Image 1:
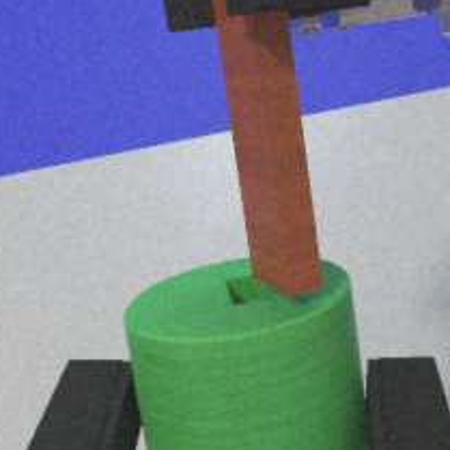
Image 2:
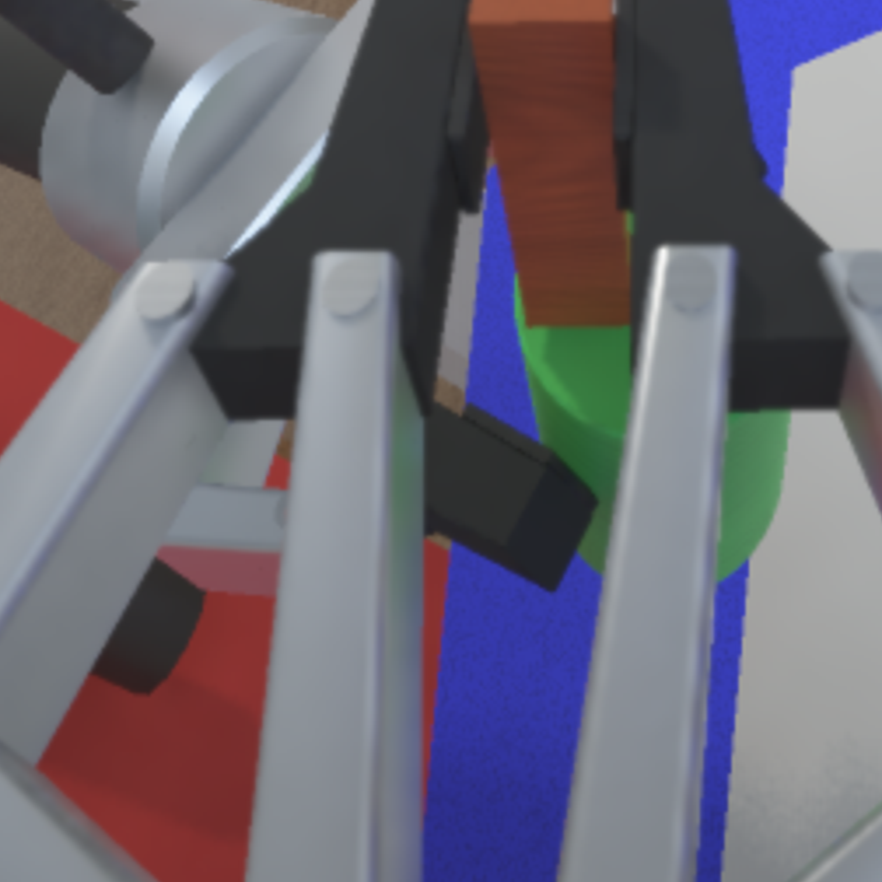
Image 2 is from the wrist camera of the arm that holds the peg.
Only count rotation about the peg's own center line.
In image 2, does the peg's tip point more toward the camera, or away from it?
Away
